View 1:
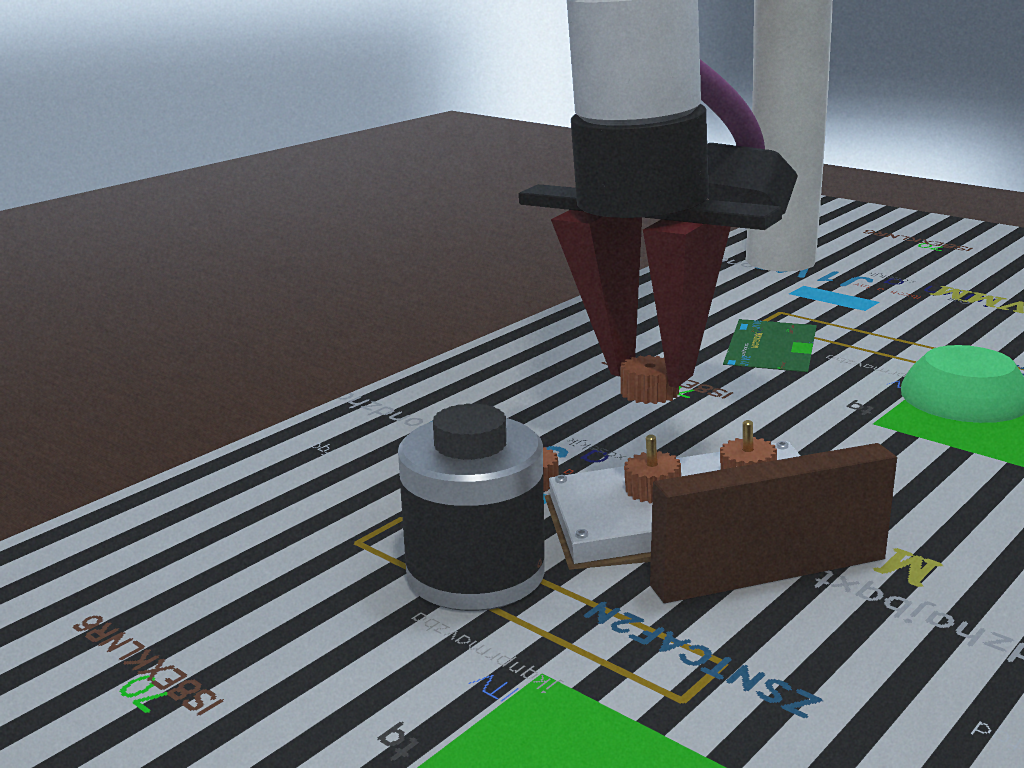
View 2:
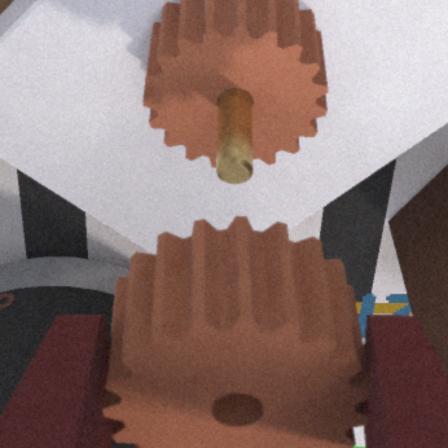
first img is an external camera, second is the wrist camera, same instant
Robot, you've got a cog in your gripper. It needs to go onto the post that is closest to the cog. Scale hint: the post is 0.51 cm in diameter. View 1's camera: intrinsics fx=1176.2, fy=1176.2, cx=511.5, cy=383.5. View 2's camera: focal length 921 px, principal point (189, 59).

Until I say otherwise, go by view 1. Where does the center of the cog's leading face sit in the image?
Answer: (649, 392)
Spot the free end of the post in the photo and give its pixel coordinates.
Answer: (650, 436)
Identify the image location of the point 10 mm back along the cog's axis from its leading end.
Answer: (649, 373)
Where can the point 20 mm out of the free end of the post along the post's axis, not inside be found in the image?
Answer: (648, 399)
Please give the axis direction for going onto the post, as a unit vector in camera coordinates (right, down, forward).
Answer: [0.10, 0.91, 0.40]
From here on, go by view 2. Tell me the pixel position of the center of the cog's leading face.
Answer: (233, 305)
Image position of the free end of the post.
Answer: (234, 173)
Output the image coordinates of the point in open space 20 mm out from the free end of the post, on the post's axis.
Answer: (233, 292)
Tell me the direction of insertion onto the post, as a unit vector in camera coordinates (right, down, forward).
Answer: [0.04, -0.60, 0.80]
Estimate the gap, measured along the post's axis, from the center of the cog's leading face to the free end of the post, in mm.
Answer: 23 mm
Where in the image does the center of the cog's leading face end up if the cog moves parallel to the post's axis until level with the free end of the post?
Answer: (234, 168)
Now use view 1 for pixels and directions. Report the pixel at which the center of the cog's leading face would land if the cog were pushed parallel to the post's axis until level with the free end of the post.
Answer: (651, 435)
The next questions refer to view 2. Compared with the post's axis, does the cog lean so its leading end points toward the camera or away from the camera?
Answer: away
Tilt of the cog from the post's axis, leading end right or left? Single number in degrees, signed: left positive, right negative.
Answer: 2
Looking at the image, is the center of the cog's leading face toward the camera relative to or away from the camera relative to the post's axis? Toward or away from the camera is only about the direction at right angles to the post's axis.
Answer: toward
